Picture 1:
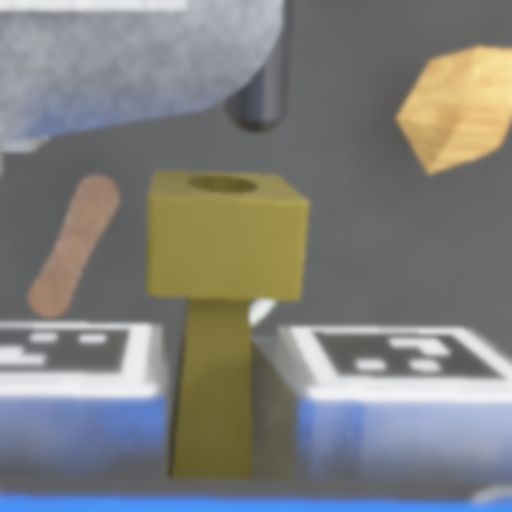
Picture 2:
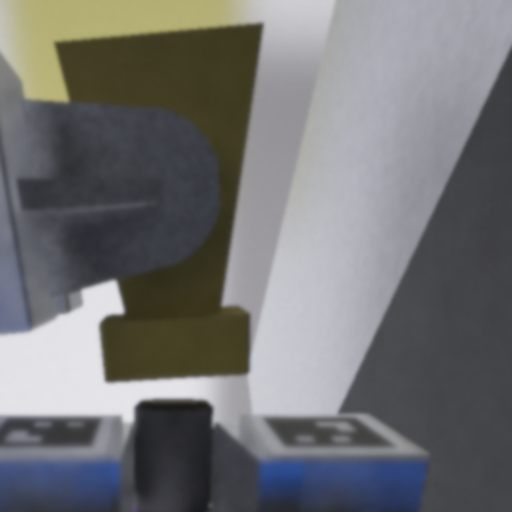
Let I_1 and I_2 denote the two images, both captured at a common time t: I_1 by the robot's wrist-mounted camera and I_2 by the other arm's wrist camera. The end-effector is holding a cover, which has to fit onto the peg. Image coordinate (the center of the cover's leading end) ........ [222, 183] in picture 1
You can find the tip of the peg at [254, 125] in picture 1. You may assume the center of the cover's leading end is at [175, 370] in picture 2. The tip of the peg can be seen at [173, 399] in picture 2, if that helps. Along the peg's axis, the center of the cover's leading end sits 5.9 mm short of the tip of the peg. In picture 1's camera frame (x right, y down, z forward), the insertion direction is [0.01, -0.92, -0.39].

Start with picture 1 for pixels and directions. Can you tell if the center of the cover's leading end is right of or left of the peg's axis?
left

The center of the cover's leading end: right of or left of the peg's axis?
left

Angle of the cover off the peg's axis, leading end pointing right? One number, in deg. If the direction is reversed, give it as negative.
0.9

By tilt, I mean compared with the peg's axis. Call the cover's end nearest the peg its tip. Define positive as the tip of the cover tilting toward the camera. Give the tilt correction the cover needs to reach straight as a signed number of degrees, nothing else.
4.0

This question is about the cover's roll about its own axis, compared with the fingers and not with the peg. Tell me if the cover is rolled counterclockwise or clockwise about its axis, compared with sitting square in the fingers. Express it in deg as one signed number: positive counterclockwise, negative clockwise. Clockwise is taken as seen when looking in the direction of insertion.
0.0

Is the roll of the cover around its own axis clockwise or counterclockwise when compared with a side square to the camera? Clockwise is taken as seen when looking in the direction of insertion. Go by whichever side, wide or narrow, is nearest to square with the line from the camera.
clockwise

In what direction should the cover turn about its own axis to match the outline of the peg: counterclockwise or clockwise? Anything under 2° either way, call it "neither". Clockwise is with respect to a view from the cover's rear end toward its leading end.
neither

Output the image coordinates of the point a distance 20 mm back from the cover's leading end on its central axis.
[212, 363]

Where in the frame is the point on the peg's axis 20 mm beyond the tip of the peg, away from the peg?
[244, 311]

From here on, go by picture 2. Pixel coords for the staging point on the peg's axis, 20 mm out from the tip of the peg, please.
[175, 282]

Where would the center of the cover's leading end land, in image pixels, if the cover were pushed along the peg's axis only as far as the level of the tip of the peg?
[175, 403]

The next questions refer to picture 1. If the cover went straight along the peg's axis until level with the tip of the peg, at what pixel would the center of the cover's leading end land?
[224, 125]

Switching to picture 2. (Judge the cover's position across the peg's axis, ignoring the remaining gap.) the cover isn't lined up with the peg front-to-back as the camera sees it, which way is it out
forward, toward the camera
